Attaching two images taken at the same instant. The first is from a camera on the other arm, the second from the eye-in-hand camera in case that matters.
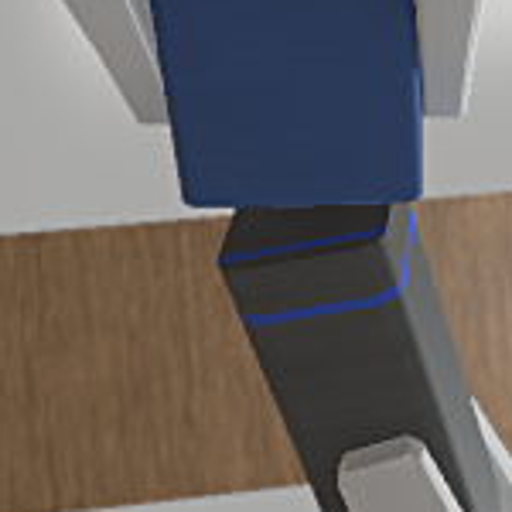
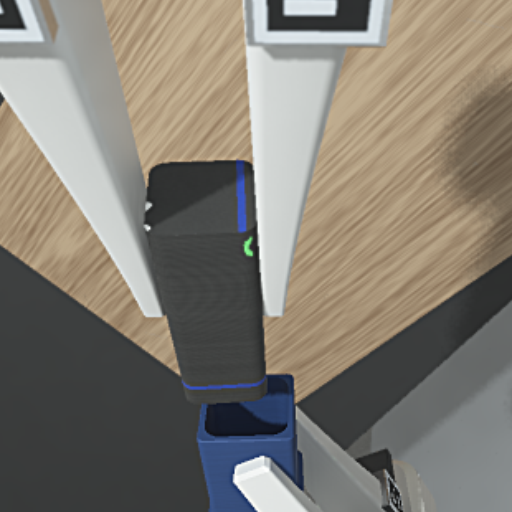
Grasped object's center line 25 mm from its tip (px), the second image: (217, 310)
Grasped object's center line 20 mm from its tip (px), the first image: (354, 332)
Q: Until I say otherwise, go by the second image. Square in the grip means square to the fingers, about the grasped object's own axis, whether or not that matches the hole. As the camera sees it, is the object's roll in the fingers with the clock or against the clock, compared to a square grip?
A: against the clock
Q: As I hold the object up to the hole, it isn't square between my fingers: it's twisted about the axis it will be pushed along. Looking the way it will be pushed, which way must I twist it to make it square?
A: Clockwise
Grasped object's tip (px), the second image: (226, 369)
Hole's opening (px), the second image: (247, 405)
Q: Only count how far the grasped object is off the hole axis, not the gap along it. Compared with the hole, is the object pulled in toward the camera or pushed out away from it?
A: Pushed out
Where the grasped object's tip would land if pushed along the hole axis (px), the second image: (231, 402)
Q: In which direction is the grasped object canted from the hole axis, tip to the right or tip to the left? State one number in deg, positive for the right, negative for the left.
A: -1
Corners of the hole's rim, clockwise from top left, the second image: (210, 379), (287, 376), (287, 434), (202, 437)
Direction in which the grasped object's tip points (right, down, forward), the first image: [-0.23, -0.82, -0.52]
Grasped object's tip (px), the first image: (309, 210)
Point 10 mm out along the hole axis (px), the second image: (244, 380)
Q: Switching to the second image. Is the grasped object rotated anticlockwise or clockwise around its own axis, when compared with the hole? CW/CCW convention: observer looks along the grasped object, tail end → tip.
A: Anticlockwise
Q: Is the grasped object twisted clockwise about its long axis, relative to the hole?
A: No
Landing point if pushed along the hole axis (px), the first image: (301, 123)
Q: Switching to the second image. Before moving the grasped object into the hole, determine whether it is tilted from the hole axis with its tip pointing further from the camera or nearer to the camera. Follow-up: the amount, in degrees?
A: 13 degrees further
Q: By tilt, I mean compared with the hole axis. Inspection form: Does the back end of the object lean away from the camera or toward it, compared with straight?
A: The back end leans 13° toward the camera.
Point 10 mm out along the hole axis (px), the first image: (317, 213)
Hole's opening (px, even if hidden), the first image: (310, 143)
